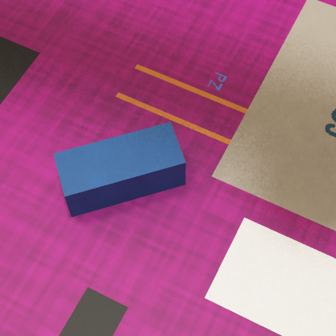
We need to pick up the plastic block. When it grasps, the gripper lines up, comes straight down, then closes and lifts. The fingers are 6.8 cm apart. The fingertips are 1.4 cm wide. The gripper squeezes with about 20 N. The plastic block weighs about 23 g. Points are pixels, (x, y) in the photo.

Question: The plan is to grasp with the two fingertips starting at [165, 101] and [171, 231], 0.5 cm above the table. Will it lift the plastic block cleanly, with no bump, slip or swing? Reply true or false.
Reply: true
